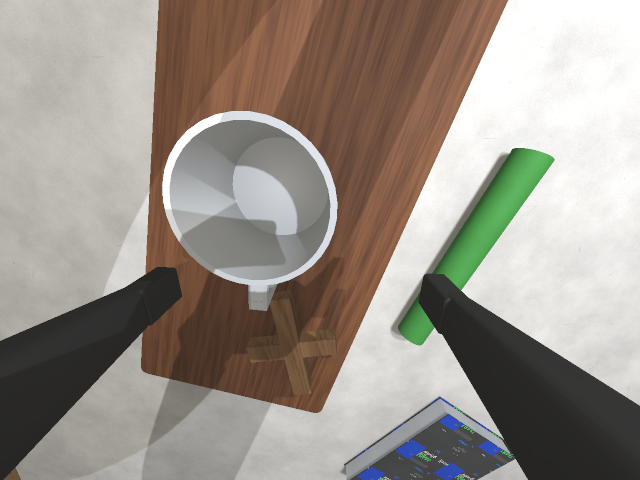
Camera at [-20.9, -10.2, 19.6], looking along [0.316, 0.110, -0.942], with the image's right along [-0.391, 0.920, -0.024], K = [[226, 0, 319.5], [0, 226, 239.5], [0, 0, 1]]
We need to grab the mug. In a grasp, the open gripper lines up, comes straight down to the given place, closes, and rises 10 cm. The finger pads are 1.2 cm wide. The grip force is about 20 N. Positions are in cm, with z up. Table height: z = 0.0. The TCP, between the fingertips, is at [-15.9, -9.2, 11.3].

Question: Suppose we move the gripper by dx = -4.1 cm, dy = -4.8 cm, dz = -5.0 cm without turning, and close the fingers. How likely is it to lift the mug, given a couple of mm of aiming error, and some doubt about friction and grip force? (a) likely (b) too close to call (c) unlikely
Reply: b

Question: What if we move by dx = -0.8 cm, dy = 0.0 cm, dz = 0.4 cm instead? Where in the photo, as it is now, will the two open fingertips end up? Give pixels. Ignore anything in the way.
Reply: [178, 270] and [435, 277]

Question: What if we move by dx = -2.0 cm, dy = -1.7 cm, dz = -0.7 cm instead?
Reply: [159, 221] and [402, 226]

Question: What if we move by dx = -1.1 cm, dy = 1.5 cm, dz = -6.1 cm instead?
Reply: [260, 230] and [412, 233]

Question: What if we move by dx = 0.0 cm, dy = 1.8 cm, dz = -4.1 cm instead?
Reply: [250, 258] and [419, 262]
